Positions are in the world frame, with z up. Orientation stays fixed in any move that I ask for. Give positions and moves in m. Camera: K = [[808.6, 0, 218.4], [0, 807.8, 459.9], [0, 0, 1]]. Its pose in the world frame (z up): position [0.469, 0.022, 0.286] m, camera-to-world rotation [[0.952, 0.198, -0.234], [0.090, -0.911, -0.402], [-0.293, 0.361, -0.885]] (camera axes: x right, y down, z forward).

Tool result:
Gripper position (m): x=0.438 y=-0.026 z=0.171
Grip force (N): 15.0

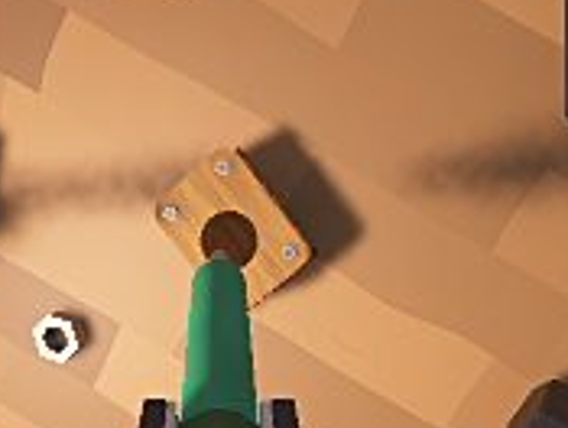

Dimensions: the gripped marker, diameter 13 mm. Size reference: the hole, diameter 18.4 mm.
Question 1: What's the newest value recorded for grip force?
15.0 N
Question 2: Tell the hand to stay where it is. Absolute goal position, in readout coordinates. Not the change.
x=0.438 y=-0.026 z=0.171
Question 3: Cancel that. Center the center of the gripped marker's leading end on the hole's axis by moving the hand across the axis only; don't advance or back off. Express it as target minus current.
x=-0.003 y=0.001 z=0.000
